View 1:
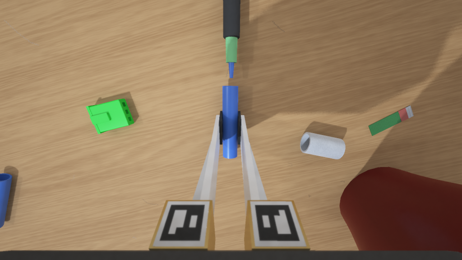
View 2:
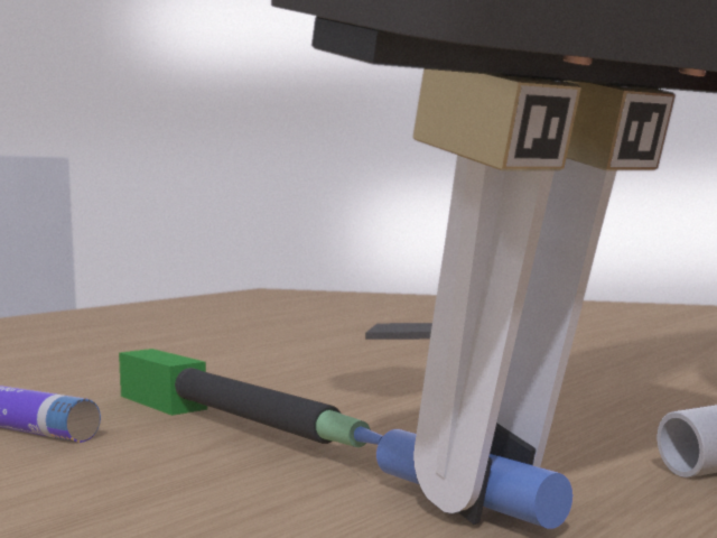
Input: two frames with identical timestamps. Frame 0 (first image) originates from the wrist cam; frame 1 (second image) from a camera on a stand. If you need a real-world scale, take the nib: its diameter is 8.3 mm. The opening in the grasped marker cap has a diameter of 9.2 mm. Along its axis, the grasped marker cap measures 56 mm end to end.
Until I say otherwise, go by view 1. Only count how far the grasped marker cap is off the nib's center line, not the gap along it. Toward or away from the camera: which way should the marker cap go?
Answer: Toward the camera

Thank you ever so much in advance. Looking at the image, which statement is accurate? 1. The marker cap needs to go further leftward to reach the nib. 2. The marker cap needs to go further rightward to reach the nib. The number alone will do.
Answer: 2
